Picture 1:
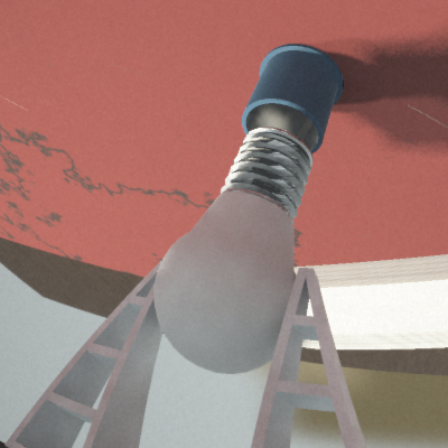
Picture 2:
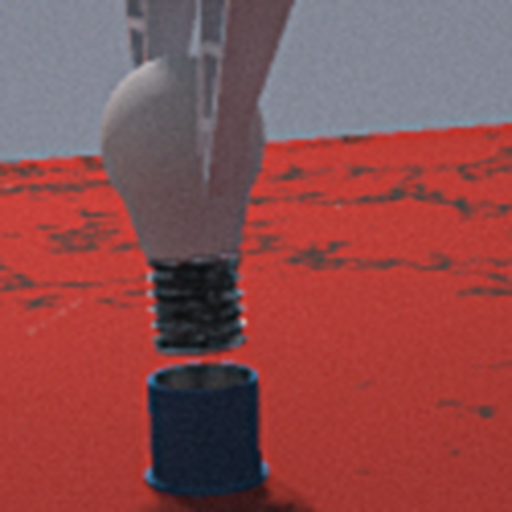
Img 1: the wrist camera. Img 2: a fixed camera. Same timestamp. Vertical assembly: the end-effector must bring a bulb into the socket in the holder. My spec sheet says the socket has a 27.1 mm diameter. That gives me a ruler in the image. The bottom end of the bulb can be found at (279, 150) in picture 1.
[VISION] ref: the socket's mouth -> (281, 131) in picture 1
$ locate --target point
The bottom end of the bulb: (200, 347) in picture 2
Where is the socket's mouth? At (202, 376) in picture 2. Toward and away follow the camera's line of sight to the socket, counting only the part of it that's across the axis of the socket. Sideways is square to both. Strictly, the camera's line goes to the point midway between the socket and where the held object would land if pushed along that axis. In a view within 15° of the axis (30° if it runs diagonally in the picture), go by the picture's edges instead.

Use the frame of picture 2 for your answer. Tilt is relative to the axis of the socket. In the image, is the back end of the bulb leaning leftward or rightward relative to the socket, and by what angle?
Leftward, 3°
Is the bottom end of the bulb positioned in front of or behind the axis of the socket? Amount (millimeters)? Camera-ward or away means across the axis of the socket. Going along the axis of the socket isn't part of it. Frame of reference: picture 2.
In front, 1.5 mm
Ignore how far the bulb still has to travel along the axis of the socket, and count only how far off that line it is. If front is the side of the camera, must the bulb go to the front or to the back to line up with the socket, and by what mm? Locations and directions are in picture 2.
To the back, 1.5 mm.
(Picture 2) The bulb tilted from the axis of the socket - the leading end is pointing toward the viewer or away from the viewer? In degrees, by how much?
Toward, 3°
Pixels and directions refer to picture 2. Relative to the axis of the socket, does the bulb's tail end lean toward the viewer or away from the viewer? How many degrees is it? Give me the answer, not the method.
Away, 3°
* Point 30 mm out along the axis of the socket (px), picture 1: (257, 201)
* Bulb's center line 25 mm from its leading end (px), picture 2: (192, 253)
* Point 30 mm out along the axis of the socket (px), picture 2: (197, 265)
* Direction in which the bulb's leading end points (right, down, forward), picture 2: [0.09, 0.93, 0.36]
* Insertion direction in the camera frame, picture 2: [0.05, 0.91, 0.42]
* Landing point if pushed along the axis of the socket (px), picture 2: (201, 377)
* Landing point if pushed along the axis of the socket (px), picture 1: (285, 132)
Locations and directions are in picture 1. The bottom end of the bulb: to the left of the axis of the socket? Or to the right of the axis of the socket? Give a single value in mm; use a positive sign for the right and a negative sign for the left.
1.5
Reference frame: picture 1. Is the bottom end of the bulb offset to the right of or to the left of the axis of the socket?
Right
